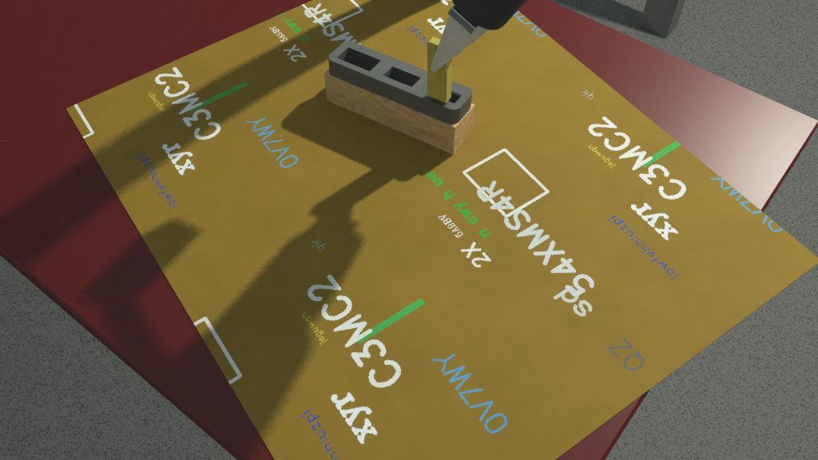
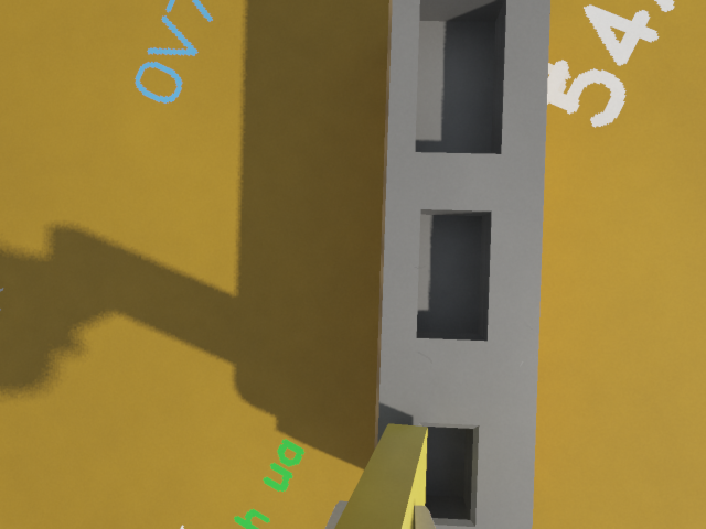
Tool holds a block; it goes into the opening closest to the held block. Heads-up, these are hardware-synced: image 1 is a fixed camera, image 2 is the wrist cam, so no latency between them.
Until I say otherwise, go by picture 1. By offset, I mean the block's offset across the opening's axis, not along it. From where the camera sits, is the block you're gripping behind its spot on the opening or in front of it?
In front

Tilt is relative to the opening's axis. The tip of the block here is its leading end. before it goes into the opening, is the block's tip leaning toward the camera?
no

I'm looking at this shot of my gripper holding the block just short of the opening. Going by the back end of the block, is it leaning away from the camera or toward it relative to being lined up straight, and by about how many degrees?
Toward the camera, 6°

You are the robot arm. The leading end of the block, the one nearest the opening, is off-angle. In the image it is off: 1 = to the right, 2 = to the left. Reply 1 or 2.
1

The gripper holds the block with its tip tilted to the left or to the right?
The tip is tilted to the right.

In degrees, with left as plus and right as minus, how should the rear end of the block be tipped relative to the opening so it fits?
-3°

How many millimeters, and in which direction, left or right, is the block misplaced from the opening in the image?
6 mm, left

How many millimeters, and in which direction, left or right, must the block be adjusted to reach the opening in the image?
6 mm, right
